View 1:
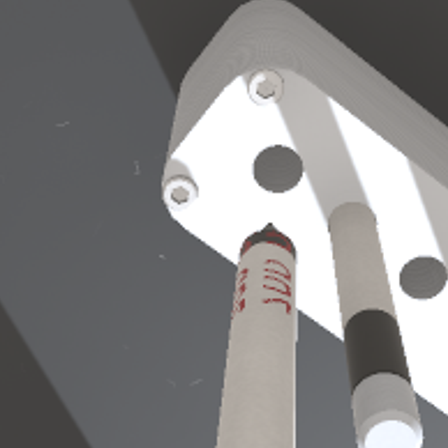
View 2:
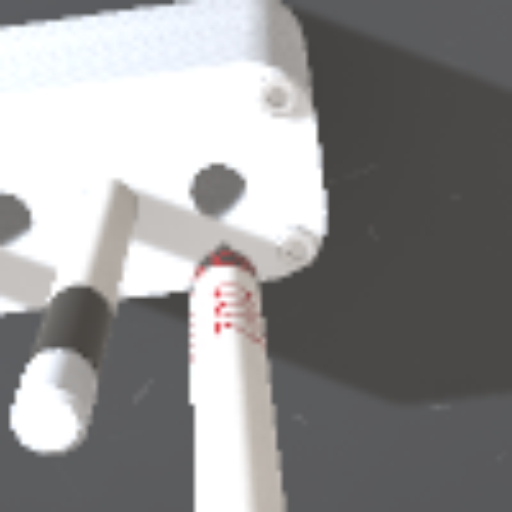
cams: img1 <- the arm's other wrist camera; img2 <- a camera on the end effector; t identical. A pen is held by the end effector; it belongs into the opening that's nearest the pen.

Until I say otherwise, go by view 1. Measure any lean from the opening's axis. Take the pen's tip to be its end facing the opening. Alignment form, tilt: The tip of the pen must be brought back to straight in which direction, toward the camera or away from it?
The tip must be brought back 2° toward the camera.

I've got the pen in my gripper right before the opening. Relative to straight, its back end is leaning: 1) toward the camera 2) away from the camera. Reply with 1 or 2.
1

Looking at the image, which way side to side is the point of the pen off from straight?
Right

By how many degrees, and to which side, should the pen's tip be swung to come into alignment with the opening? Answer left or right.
2 degrees, left

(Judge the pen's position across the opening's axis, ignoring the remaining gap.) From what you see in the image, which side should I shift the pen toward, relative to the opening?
The right

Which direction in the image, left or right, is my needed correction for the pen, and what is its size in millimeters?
Right, 1.7 mm
